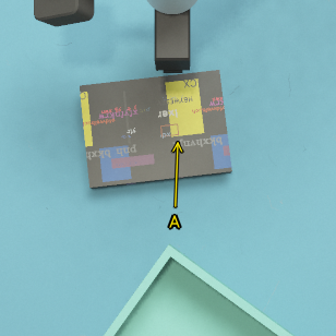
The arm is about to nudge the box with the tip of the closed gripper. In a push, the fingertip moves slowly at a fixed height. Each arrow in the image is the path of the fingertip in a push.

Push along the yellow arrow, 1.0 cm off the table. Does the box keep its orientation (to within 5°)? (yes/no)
no
